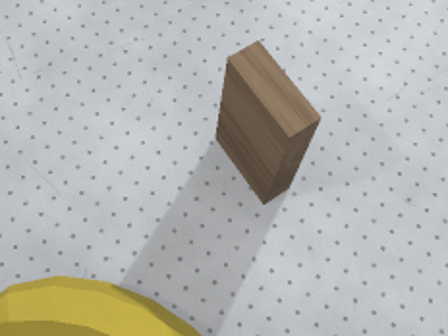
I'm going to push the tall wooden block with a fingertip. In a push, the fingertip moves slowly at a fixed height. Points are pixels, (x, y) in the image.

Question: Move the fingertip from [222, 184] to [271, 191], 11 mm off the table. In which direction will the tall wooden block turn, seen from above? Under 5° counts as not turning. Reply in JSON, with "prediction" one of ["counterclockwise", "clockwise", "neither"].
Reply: {"prediction": "counterclockwise"}
